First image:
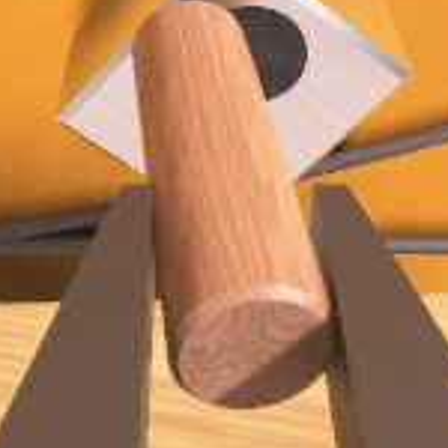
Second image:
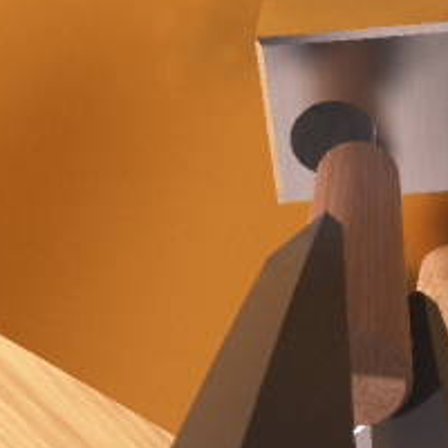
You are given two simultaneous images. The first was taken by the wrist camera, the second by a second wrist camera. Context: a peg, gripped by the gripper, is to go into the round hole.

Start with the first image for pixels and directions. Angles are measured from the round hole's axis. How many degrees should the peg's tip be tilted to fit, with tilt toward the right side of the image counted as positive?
7°

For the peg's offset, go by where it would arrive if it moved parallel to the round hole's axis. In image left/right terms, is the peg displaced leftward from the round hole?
Yes

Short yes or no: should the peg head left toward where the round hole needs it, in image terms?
No

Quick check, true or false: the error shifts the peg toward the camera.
True
